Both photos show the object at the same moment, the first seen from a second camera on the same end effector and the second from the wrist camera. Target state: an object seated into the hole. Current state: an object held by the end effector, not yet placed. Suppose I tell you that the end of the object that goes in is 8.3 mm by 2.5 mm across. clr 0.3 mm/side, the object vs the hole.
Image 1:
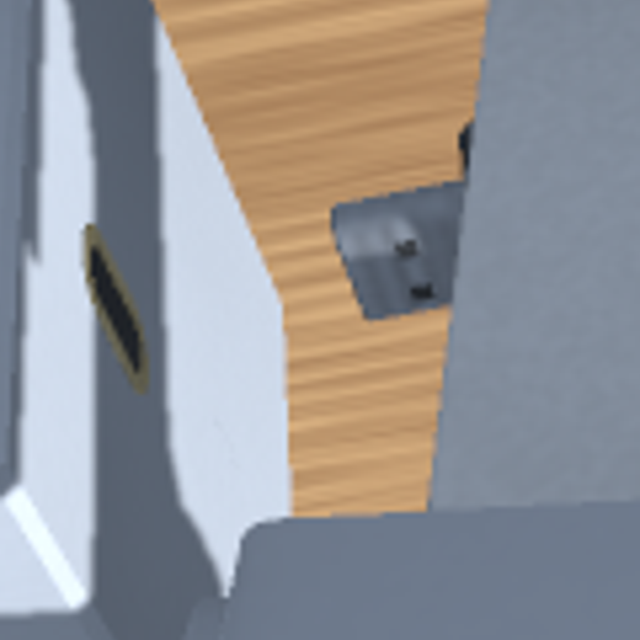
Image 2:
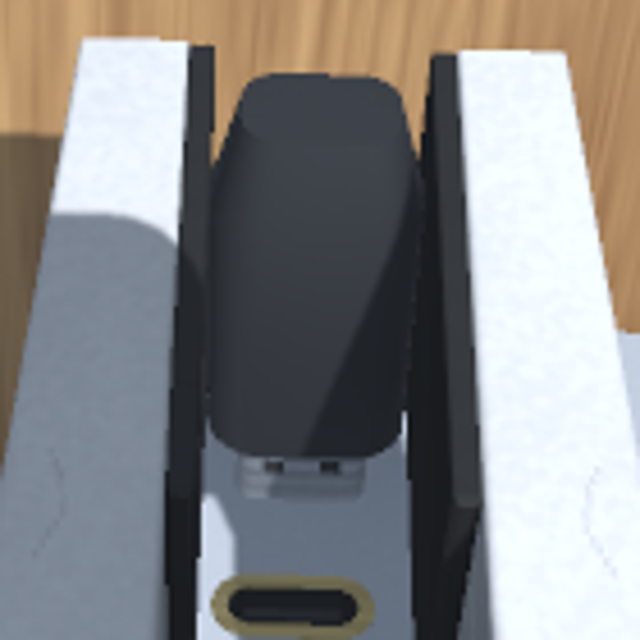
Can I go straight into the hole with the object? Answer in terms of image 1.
Yes. It's lined up and straight, so slide it straight in.
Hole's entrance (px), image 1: [116, 310]
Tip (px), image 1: [348, 264]
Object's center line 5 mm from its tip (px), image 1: [445, 245]
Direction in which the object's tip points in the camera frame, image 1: [-0.98, 0.20, 0.01]
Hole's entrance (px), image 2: [292, 606]
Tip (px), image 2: [299, 487]
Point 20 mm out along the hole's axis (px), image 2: [304, 400]
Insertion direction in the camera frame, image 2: [-0.02, 0.80, 0.61]
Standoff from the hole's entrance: 12.0 mm
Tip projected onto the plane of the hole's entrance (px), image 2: [292, 607]
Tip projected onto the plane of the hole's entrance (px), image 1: [116, 311]

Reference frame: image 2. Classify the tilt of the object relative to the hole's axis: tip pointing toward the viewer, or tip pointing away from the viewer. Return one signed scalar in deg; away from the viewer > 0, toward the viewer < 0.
0
